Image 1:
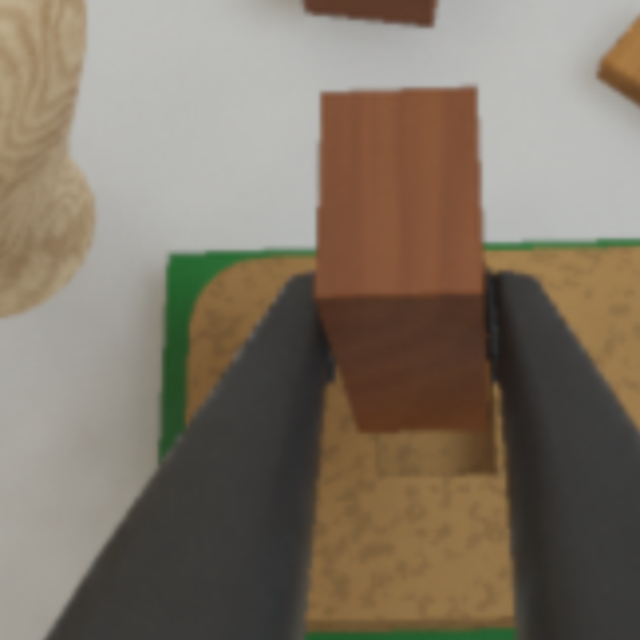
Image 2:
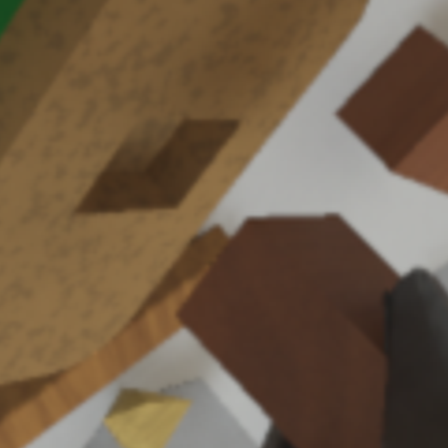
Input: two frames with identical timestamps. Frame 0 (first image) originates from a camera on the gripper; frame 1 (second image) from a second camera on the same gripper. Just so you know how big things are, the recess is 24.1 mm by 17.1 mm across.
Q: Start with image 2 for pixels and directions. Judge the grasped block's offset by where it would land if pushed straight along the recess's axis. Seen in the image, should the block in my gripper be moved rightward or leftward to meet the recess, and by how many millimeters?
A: Leftward, 1.4 mm

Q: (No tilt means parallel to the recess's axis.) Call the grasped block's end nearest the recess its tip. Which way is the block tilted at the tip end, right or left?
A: Left
